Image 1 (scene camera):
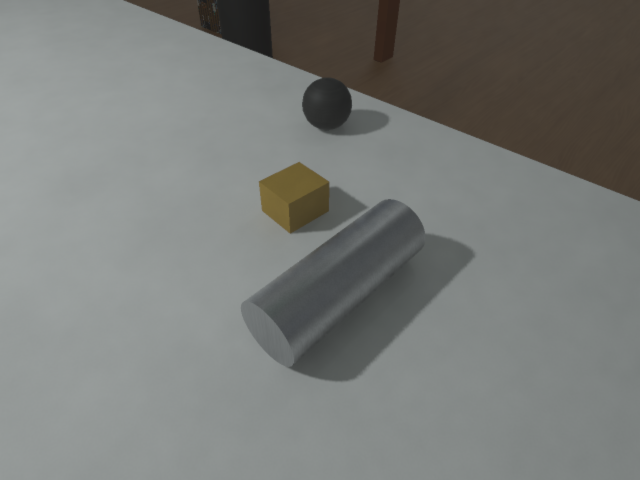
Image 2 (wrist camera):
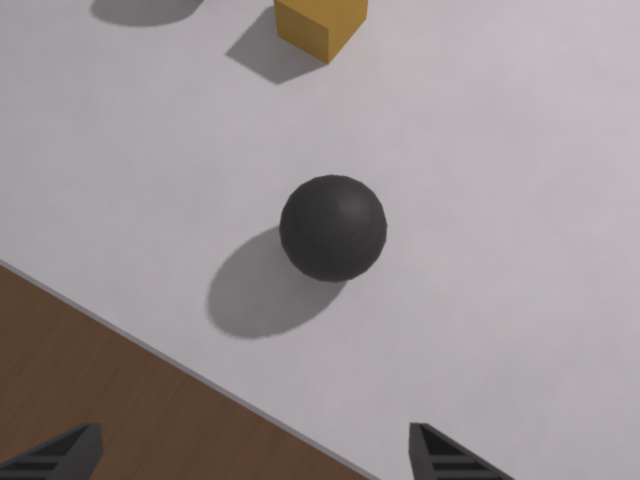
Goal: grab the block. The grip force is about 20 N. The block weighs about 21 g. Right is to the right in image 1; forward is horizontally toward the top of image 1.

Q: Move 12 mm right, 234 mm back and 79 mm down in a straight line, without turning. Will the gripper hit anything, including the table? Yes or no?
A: Yes
